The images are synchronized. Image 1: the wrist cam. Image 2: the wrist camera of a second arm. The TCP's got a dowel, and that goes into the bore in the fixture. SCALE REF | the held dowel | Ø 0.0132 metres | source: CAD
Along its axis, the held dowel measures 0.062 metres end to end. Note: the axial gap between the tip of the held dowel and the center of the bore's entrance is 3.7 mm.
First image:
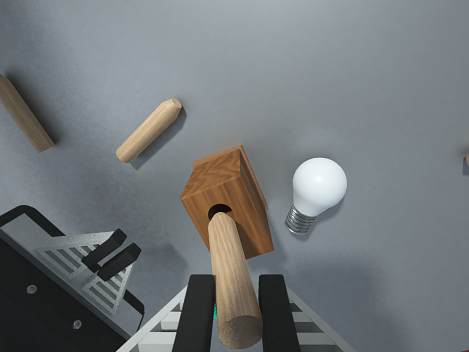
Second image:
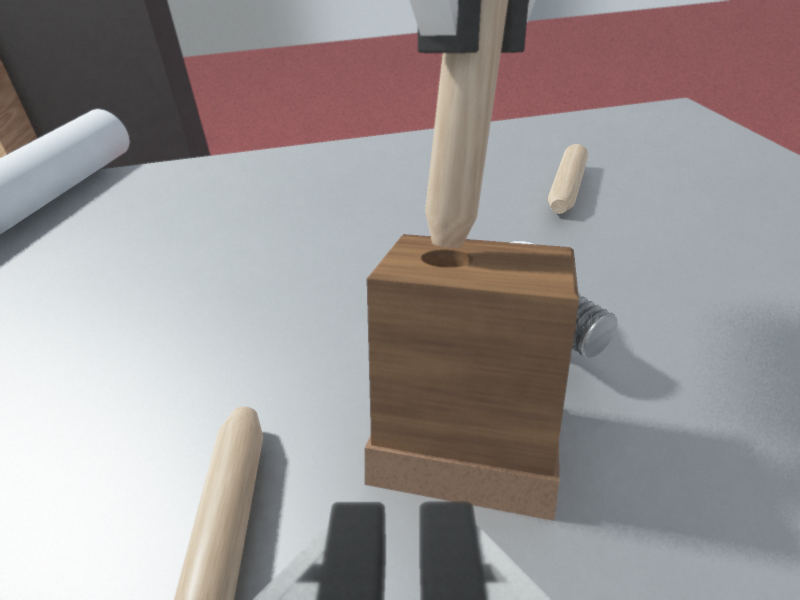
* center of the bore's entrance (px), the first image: (220, 215)
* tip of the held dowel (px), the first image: (220, 218)
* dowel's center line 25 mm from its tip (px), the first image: (226, 249)
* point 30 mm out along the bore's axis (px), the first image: (216, 251)
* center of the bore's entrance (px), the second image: (446, 258)
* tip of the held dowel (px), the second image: (447, 244)
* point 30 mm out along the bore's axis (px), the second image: (451, 138)
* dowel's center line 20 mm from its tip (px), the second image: (457, 164)
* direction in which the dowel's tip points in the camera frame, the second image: [-0.10, 0.95, 0.28]
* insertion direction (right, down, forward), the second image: [0.00, 0.92, 0.40]
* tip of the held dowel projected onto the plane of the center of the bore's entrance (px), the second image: (446, 258)
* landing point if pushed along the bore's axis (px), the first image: (220, 215)

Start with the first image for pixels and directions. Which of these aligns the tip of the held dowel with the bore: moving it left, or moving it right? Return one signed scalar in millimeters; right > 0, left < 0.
0.0

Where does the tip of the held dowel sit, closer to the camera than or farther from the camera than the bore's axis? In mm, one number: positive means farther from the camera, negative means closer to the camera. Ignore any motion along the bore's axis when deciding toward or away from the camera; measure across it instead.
0.0

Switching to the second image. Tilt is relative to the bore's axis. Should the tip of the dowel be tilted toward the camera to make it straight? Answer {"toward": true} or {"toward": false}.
{"toward": false}

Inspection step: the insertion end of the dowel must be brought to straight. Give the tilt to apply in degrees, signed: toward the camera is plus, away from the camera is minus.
-8°
